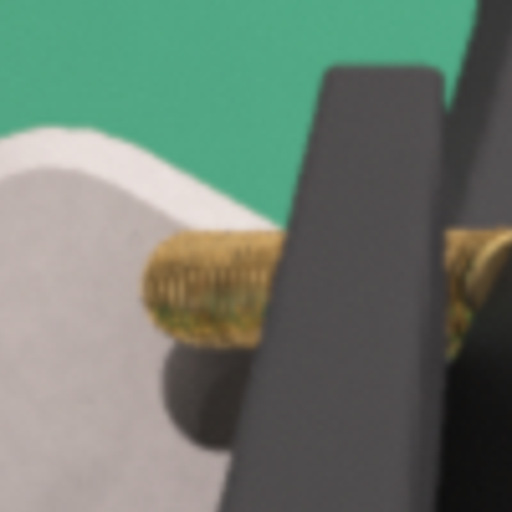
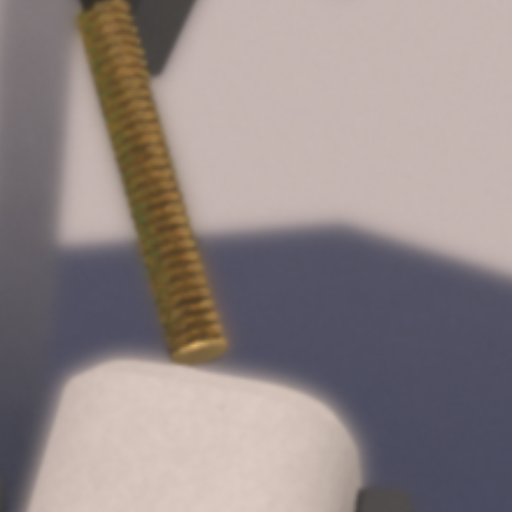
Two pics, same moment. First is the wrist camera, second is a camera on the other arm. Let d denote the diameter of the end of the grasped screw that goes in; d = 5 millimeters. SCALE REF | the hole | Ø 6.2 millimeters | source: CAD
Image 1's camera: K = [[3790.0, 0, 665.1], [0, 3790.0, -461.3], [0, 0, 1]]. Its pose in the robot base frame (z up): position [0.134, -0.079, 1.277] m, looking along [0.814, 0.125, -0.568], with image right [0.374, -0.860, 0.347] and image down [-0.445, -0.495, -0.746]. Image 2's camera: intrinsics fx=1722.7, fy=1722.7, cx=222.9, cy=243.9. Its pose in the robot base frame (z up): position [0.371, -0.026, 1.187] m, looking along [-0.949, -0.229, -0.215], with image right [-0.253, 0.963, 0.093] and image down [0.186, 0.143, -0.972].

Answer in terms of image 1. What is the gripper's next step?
Tilt the grasped screw's back end 29° left and 6° up in the image, pivoting on its leading end. Move the grasped screw 1.8 mm right and 4.0 mm down in the image. Then guide it straight in.
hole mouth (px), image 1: [230, 382]
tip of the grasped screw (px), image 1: [188, 286]
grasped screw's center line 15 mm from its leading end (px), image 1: [337, 290]
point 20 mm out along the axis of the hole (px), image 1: [193, 335]
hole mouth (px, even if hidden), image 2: [154, 385]
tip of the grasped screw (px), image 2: [200, 356]
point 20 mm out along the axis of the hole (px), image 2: [214, 166]
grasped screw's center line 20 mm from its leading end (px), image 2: [134, 129]
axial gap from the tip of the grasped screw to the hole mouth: 2.0 mm
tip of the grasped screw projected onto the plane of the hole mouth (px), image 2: [194, 379]
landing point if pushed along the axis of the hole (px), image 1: [192, 291]
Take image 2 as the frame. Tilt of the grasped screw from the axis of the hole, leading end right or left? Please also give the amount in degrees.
right, 29°
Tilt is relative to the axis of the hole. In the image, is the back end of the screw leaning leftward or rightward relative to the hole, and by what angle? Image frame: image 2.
Leftward, 29°
